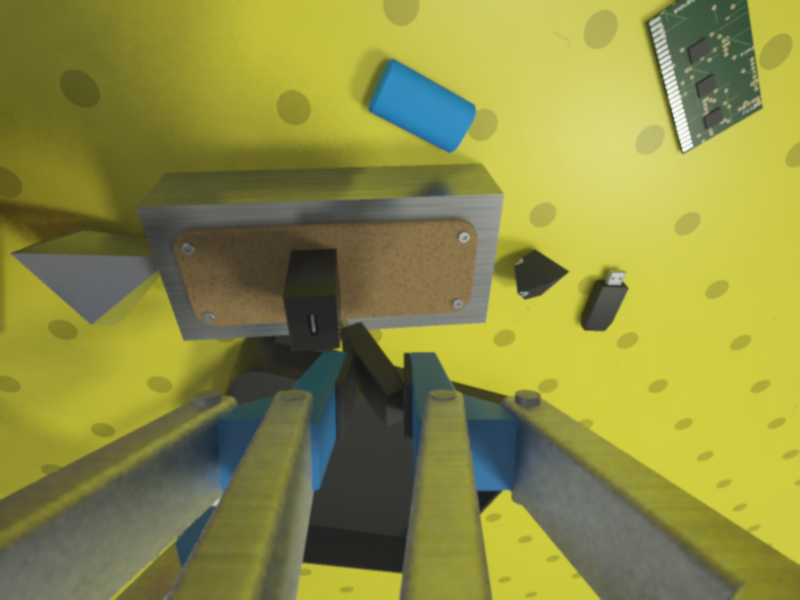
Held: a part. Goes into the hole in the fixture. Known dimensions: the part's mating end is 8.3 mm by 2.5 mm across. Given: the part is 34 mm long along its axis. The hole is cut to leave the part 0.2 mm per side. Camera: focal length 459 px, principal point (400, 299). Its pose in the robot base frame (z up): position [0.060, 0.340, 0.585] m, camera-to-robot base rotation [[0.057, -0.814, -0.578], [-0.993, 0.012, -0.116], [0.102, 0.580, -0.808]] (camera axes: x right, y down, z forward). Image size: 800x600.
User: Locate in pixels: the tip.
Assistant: (342, 328)
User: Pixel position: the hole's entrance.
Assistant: (312, 325)
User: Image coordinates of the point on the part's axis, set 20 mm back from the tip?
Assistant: (371, 371)
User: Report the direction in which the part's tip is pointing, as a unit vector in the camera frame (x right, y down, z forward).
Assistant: [-0.48, -0.53, 0.70]
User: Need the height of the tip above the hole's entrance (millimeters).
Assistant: 4.2
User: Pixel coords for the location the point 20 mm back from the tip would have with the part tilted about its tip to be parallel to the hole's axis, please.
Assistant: (342, 376)
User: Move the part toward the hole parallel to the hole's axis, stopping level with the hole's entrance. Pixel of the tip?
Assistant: (342, 320)
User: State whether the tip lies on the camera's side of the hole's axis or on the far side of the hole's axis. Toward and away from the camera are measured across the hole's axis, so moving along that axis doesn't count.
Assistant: camera's side
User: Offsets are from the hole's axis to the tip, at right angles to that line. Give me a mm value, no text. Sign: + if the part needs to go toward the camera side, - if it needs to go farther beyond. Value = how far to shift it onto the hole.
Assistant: -2.3
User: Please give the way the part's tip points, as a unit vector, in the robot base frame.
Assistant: [0.00, 0.39, -0.92]
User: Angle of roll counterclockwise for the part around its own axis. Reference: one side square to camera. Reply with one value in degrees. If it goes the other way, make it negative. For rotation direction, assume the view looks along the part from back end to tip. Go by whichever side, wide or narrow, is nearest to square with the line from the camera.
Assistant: -21
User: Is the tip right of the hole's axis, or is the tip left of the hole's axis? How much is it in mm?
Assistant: 9.0 mm right
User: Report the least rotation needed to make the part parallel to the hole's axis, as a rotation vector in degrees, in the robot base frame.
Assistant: [-23, 0, 0]
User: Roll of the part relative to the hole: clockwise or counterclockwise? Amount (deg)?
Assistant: 1 degree counterclockwise
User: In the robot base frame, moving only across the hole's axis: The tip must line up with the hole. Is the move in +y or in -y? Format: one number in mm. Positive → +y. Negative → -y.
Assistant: +9.1
